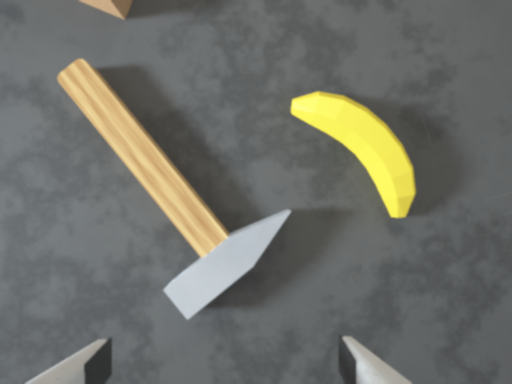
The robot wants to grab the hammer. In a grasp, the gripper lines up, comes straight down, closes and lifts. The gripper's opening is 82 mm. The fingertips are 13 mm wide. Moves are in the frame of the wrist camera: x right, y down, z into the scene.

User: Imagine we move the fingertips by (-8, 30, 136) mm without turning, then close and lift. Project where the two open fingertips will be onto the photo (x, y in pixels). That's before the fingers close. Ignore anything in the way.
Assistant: (174, 312) and (285, 311)

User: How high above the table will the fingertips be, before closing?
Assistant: 16 mm

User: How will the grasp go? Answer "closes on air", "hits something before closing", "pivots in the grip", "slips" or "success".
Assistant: slips

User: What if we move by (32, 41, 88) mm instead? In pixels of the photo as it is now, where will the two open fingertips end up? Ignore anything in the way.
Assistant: (223, 358) and (358, 356)

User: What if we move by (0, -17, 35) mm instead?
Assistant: (142, 284) and (321, 283)

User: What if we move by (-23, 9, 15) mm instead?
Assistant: (69, 361) and (272, 358)

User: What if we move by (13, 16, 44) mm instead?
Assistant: (176, 346) and (345, 344)
